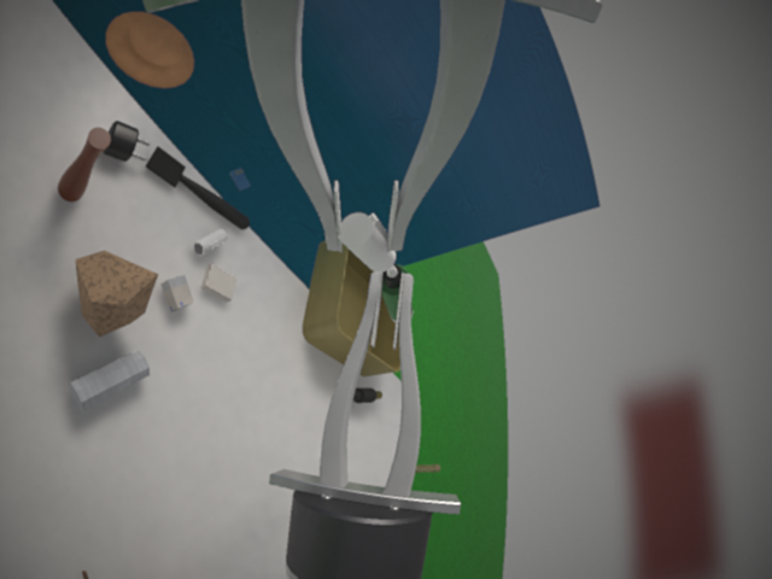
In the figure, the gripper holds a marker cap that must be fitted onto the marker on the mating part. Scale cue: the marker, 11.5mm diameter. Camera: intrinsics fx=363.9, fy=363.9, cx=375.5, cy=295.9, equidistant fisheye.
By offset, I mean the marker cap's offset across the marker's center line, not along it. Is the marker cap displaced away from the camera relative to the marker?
Yes
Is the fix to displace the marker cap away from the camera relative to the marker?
No
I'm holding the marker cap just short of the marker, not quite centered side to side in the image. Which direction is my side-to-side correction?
Rightward.
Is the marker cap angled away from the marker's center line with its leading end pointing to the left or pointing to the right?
right
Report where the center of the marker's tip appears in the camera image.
(391, 267)
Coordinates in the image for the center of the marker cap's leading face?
(381, 257)
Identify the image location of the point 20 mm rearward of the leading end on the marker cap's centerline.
(368, 243)
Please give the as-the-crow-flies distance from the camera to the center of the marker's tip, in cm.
19.5 cm
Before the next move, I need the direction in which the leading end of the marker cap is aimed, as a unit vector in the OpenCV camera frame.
[0.30, 0.22, 0.93]
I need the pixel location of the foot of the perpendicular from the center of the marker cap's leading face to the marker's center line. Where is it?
(389, 259)
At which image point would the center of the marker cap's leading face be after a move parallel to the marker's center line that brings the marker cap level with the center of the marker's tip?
(383, 265)
